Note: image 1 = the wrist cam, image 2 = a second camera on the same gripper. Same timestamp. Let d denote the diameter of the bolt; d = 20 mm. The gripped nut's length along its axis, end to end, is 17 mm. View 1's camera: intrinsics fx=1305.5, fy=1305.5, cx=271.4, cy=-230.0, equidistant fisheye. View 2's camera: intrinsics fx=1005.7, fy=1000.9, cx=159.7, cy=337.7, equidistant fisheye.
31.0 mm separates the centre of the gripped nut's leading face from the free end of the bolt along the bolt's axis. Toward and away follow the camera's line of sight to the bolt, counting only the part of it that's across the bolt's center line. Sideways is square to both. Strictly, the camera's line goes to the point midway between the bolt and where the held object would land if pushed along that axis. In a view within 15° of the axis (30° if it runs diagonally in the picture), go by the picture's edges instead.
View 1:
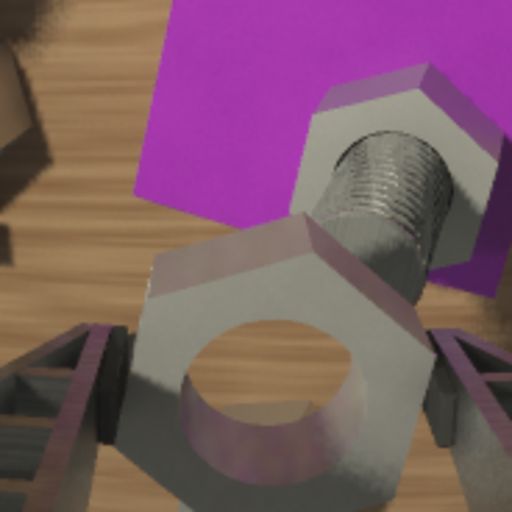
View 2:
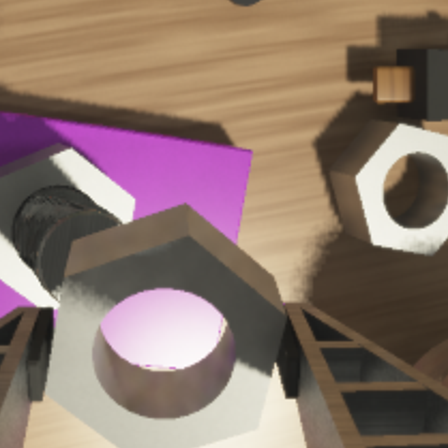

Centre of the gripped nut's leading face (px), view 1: (268, 350)
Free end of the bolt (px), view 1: (357, 273)
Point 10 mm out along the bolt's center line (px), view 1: (345, 302)
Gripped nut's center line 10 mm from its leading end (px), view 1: (271, 381)
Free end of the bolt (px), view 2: (88, 261)
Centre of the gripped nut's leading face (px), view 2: (163, 312)
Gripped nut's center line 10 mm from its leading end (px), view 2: (163, 336)
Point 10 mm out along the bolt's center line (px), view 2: (99, 272)
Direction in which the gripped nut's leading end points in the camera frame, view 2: [0.00, -0.40, 0.92]
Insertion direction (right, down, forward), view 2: [-0.26, -0.26, 0.93]
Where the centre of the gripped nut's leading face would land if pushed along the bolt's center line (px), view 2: (120, 272)
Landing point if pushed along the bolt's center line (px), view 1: (317, 252)

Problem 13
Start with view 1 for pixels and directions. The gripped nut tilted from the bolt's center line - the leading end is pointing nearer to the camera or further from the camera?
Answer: Further

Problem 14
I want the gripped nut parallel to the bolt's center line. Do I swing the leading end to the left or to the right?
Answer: Right

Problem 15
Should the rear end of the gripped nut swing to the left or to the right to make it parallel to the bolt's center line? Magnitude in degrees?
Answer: Left, 12 degrees

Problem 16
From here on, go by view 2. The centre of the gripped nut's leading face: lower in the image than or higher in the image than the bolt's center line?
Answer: Lower

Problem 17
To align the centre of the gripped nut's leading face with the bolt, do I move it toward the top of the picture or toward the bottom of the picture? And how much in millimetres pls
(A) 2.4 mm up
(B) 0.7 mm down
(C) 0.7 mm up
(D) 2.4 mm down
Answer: A

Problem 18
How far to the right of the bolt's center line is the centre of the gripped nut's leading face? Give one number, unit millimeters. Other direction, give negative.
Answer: 5.9

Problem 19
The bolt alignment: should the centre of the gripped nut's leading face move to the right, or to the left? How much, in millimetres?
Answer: Left, 5.9 mm
